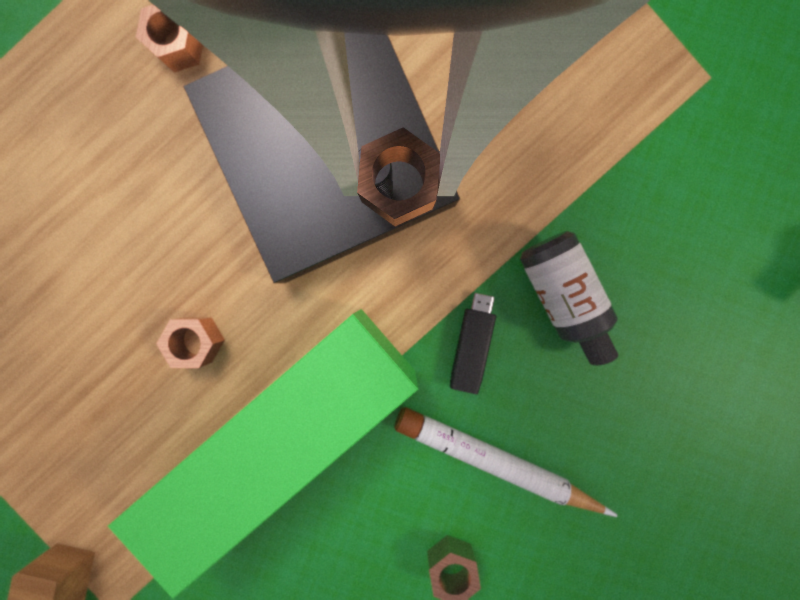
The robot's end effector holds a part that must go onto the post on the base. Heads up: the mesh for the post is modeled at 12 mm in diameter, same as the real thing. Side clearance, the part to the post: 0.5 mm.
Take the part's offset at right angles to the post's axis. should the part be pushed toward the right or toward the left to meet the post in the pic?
toward the left

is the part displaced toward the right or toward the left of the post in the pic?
toward the right

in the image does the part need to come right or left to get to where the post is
left

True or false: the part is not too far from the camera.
True
